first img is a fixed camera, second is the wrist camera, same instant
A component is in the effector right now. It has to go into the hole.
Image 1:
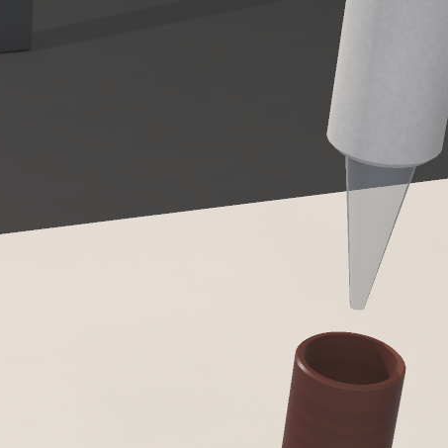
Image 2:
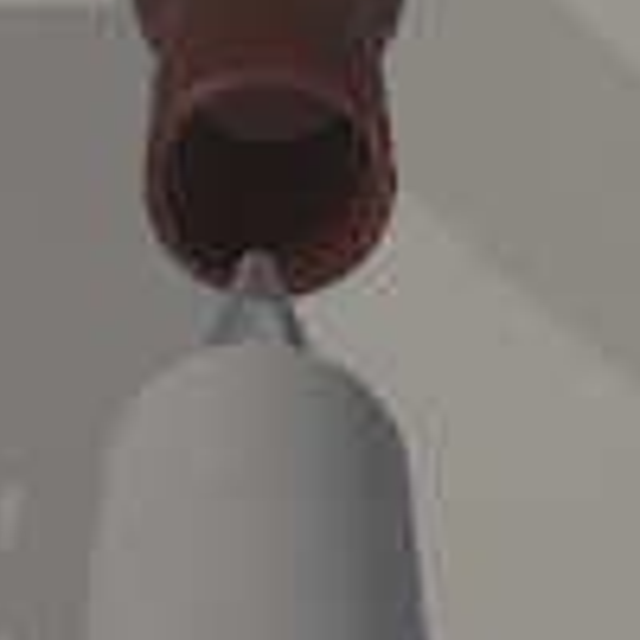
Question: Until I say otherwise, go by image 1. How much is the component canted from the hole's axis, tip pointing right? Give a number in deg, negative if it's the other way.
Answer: 0.0
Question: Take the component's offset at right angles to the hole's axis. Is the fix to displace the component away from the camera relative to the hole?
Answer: Yes
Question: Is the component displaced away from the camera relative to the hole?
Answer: No
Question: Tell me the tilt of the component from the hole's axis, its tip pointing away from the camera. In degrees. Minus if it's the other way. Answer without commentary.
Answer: 0.0
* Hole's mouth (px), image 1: [350, 358]
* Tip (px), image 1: [357, 306]
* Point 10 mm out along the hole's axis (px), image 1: [359, 306]
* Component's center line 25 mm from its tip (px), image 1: [379, 165]
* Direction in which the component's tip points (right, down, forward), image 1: [-0.03, 0.87, 0.49]
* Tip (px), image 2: [257, 267]
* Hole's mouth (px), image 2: [269, 186]
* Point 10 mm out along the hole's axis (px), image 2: [269, 243]
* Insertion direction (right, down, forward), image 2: [0.00, -0.29, 0.96]
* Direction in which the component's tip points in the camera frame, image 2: [0.00, -0.29, 0.96]
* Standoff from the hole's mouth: 11 mm
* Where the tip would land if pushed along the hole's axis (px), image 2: [257, 204]
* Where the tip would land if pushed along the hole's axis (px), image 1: [347, 363]
